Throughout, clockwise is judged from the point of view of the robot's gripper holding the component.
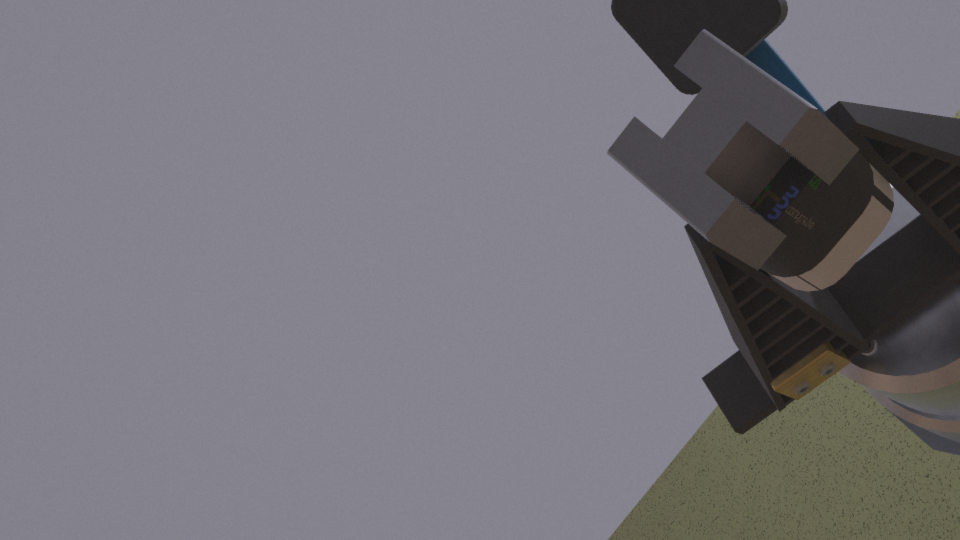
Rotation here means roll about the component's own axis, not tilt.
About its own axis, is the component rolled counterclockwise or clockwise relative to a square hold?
Clockwise
